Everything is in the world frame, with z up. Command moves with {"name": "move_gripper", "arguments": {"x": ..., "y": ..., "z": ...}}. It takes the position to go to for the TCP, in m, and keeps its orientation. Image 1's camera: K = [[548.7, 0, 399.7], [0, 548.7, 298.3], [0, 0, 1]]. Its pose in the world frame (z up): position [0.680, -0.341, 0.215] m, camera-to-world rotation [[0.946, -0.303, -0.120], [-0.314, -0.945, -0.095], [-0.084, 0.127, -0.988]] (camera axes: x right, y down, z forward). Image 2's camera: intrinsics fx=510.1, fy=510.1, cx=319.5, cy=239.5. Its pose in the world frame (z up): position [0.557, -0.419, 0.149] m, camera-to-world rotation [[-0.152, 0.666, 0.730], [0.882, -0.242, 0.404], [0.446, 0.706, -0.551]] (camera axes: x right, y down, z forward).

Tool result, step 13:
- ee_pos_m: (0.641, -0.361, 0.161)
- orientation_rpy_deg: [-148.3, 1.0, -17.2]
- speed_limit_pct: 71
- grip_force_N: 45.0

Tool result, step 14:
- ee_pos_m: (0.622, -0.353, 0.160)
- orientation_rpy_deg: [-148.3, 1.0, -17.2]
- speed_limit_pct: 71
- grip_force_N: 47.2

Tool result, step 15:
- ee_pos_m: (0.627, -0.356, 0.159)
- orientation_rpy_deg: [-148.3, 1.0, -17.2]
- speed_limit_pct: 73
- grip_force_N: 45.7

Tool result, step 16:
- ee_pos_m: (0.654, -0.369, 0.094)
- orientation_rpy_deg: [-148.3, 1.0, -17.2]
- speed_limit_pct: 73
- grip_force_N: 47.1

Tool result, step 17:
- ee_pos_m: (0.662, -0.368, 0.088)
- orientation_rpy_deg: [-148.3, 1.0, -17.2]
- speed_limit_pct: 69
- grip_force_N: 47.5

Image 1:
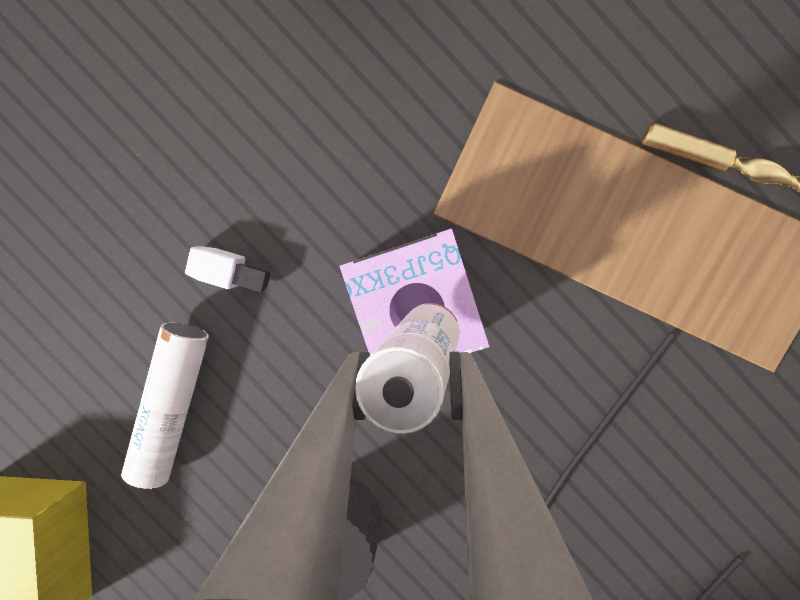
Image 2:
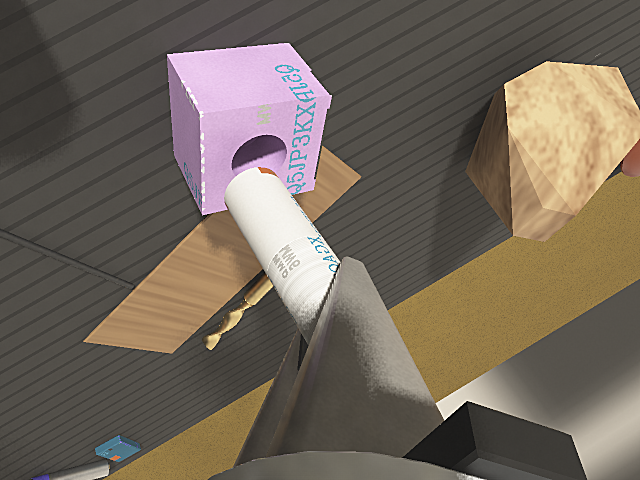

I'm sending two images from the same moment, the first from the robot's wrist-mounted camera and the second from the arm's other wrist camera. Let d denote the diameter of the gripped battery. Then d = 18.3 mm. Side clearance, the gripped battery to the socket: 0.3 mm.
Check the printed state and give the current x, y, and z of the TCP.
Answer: (0.662, -0.368, 0.088)

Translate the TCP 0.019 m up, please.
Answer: {"name": "move_gripper", "arguments": {"x": 0.662, "y": -0.368, "z": 0.107}}

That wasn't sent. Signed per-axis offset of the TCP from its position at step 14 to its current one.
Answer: (0.040, -0.015, -0.072)

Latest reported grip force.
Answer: 47.5 N
